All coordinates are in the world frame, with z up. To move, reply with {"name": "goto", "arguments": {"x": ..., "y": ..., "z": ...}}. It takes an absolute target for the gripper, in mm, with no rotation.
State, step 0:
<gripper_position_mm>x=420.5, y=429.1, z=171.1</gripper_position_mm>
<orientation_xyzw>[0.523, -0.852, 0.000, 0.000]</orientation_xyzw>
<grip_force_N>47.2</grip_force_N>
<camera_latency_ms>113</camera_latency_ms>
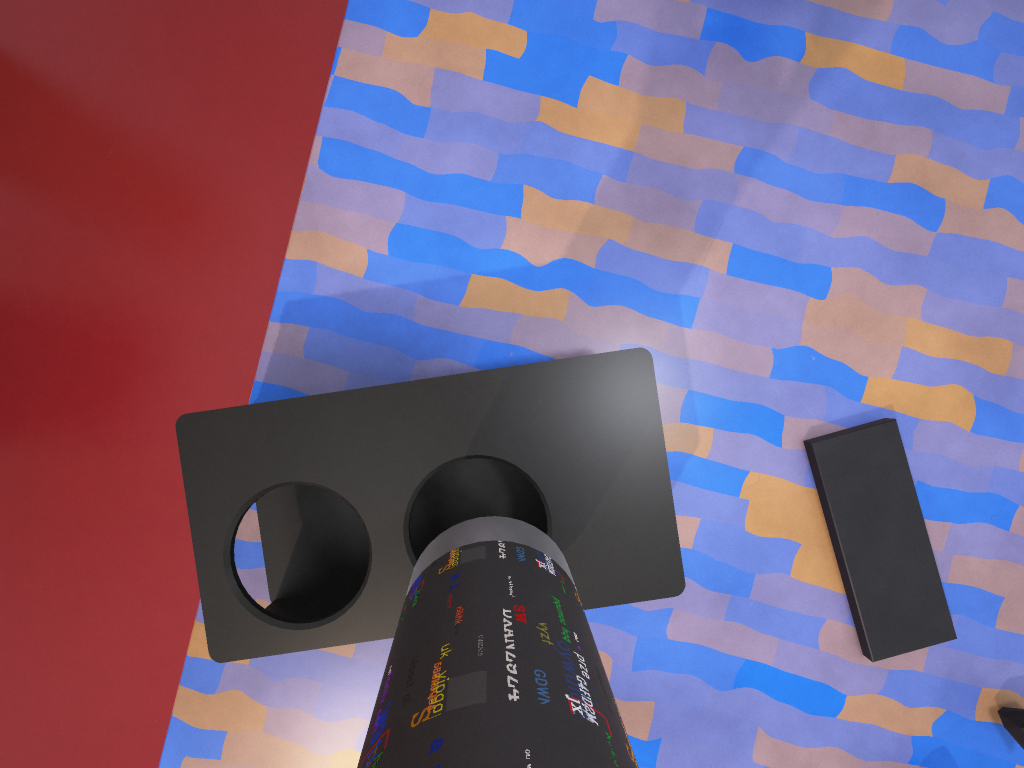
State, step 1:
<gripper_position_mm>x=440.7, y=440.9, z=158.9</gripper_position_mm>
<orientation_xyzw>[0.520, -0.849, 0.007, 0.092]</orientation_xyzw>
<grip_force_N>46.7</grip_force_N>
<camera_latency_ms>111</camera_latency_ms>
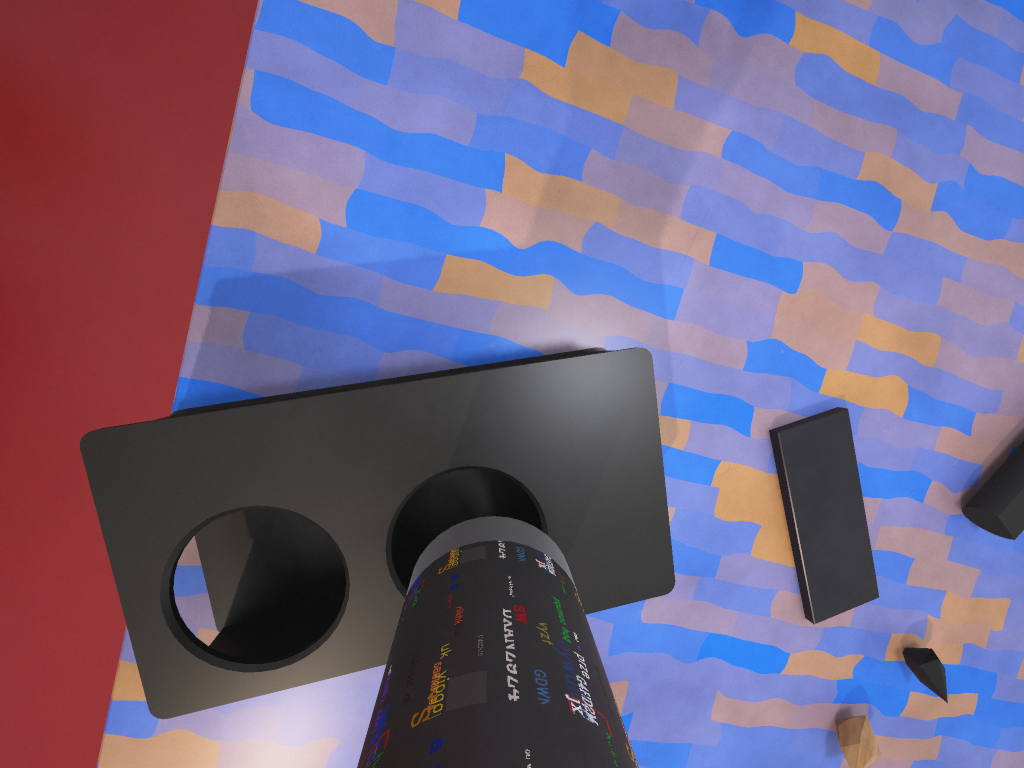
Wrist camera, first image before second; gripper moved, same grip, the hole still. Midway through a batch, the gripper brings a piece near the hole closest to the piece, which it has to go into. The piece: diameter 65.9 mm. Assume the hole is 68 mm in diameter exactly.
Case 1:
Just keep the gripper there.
{"name": "goto", "arguments": {"x": 440.7, "y": 440.9, "z": 158.9}}

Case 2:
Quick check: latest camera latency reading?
111 ms
